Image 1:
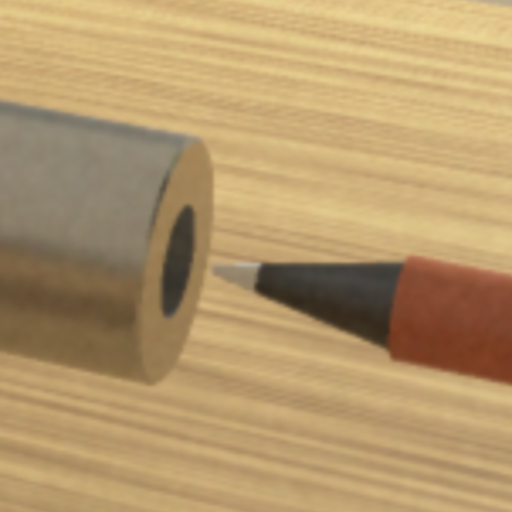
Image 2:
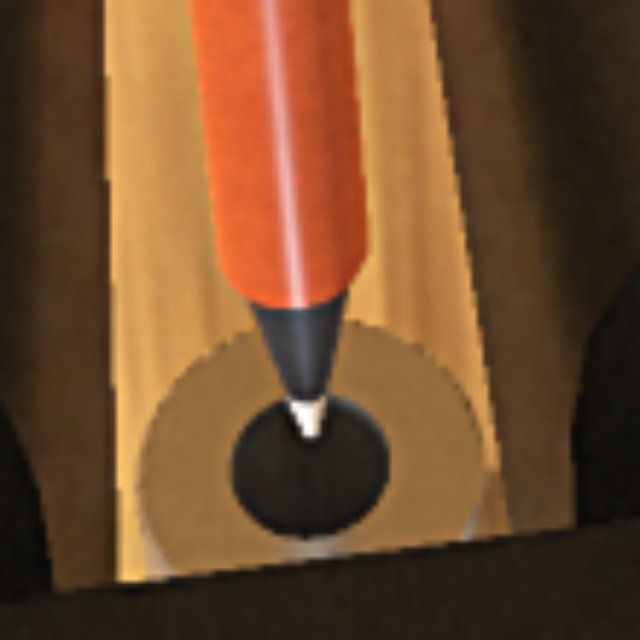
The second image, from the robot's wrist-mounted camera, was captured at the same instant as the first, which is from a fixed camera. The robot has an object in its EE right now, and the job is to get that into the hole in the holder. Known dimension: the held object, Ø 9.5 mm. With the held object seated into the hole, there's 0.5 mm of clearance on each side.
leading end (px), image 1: (212, 269)
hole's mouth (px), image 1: (178, 261)
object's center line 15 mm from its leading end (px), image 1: (376, 302)
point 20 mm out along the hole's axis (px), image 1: (396, 306)
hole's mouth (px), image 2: (310, 464)
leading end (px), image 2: (311, 429)
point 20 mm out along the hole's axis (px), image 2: (291, 249)
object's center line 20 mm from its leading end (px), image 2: (290, 211)
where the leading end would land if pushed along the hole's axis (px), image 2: (314, 463)
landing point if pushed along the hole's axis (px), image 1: (177, 262)

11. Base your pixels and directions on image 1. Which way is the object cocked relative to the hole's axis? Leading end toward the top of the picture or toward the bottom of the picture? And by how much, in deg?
down, 0.1°

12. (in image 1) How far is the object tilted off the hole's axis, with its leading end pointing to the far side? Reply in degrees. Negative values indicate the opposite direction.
-0.2

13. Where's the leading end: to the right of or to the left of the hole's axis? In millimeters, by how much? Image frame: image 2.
right, 0.3 mm
